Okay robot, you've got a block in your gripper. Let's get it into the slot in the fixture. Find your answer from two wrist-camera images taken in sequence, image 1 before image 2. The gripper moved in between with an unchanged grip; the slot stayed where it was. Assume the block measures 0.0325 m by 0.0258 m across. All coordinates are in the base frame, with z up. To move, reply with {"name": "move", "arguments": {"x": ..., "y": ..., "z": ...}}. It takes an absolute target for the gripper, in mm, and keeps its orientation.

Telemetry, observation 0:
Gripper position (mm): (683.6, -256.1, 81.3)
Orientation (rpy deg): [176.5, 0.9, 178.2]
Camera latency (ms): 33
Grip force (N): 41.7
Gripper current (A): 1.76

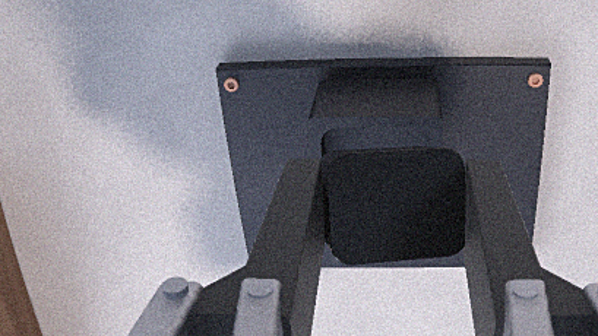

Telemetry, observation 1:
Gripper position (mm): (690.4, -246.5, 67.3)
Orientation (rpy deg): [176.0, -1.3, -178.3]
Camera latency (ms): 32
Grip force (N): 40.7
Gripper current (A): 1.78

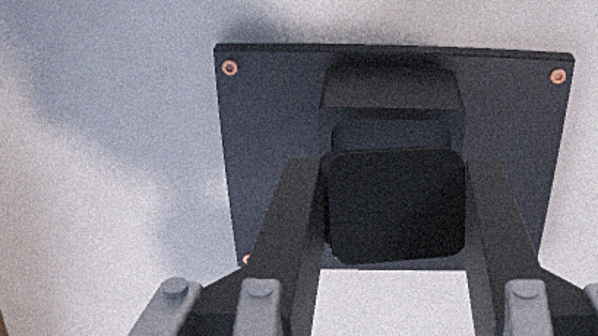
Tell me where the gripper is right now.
(690.4, -246.5, 67.3)

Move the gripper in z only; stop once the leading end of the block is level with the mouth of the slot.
{"name": "move", "arguments": {"x": 690.4, "y": -246.5, "z": 49.7}}
